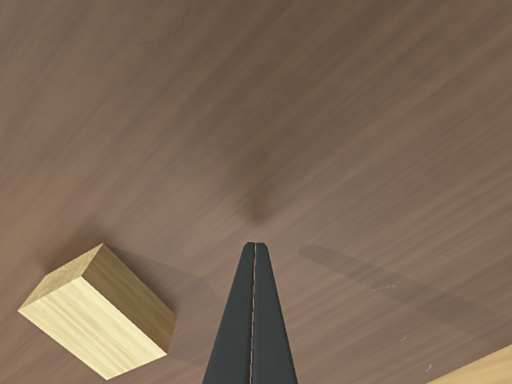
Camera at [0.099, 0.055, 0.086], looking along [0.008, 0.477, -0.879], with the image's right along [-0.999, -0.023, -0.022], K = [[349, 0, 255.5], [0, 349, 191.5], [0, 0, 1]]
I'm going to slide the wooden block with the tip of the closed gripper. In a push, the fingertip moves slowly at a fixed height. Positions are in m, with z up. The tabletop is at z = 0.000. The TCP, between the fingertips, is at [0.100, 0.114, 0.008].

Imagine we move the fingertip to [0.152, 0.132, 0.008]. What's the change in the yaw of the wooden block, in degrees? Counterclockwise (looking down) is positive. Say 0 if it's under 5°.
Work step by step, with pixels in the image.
The push goes from [255, 246] to [83, 288].
In the image, it goes mostly left.
The center of mass is at [105, 314].
The push's line passes above the center of mass.
Pushing left, above the center of mass, turns it counterclockwise.
Answer: 35

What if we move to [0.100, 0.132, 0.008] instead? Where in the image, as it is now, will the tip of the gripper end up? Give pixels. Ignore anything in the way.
[254, 293]
